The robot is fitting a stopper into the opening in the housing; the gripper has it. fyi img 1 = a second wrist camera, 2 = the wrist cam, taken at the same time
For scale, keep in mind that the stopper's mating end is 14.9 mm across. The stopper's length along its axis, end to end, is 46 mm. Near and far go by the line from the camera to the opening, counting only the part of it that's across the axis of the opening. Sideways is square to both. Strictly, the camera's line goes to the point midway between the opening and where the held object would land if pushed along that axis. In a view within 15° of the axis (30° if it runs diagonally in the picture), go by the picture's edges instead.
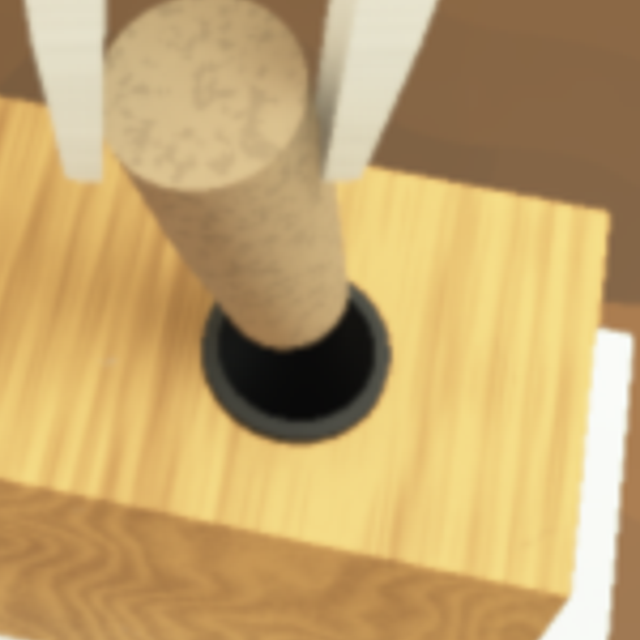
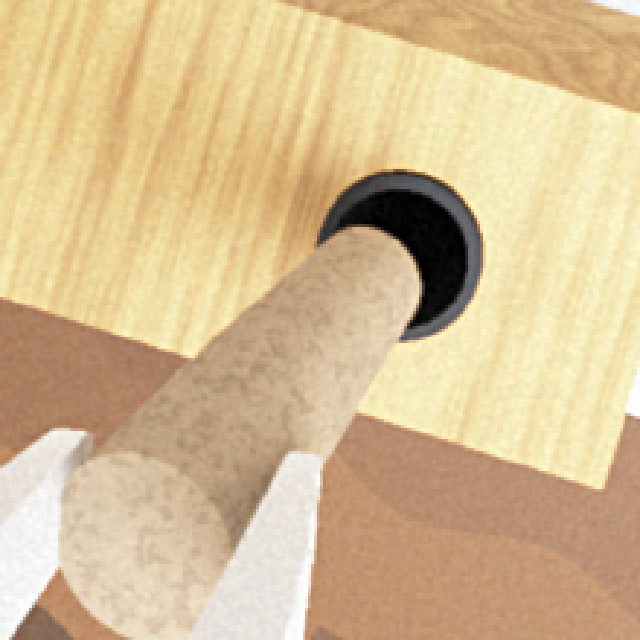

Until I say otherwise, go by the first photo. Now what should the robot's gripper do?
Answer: Swing the stopper's back end 11.1 degrees to the right and 9.9 degrees away from the viewer, pivoting on its tip. Move the stopper 2.2 mm to the right and 0.9 mm toward the viewer. Then slide it straight in.
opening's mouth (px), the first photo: (296, 347)
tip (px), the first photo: (286, 287)
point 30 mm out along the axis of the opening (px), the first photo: (328, 204)
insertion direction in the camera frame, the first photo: [-0.02, 0.51, 0.86]
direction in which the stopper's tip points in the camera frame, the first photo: [0.20, 0.39, 0.90]
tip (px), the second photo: (367, 280)
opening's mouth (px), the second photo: (398, 258)
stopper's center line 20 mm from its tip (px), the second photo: (285, 378)
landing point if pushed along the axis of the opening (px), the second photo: (382, 244)
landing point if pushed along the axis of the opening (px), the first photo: (276, 335)
